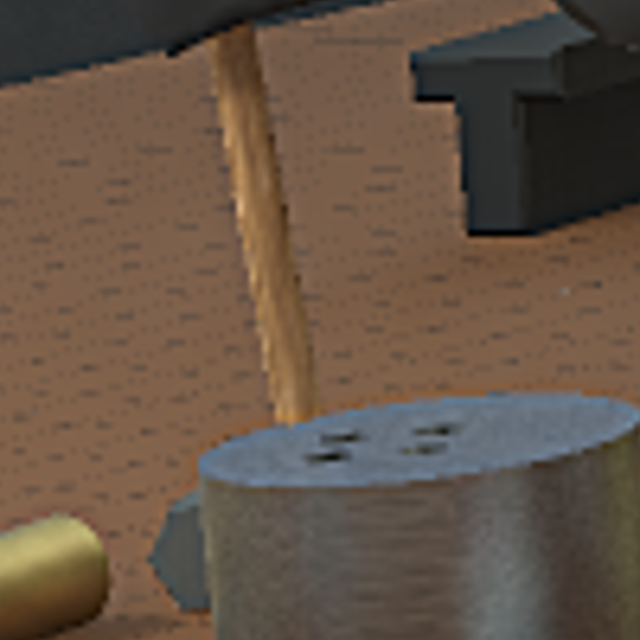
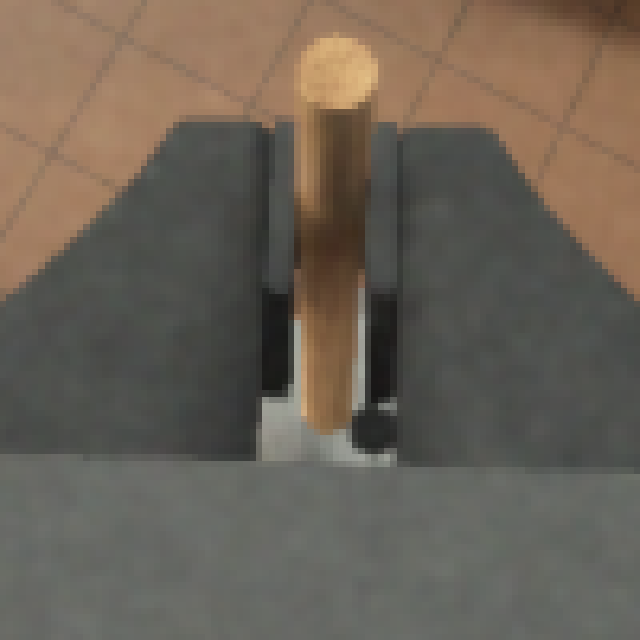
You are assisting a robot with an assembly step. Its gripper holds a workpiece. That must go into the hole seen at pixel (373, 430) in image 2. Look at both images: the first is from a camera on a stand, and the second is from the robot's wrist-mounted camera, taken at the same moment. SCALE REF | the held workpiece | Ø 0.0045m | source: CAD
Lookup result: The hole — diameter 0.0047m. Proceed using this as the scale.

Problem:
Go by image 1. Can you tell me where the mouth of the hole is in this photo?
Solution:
(327, 457)
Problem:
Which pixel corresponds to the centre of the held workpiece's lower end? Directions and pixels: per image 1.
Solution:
(299, 414)
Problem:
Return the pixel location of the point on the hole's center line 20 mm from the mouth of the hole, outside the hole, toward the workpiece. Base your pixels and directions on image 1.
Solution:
(308, 245)
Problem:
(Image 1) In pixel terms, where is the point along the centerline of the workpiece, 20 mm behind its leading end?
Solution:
(262, 212)
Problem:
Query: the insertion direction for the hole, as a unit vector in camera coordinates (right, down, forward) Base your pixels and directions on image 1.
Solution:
[0.14, 0.93, 0.33]
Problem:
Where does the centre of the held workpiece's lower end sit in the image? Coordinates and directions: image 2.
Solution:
(327, 408)
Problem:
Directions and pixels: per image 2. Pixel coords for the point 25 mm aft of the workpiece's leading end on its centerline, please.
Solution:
(329, 315)
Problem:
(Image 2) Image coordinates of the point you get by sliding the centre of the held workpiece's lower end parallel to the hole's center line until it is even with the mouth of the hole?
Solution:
(315, 424)
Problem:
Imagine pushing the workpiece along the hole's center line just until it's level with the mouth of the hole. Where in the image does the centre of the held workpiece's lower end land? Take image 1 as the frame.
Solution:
(305, 469)
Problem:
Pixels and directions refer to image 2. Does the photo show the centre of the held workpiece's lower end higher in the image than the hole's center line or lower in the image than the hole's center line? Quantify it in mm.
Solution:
0.3 mm higher
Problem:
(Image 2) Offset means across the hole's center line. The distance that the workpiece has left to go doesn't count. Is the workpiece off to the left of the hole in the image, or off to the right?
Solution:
It's off to the left.
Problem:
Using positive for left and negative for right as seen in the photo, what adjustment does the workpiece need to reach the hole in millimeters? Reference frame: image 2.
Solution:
-5.2 mm
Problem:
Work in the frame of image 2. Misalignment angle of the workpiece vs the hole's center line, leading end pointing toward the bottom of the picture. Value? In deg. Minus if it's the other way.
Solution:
1
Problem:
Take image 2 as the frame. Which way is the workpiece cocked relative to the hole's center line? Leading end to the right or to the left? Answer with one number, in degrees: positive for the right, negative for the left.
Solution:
11
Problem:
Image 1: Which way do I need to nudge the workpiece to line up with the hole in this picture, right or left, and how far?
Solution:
Right, 2.2 mm
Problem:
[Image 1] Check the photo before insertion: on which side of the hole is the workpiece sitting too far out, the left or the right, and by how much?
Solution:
The left, 2.2 mm
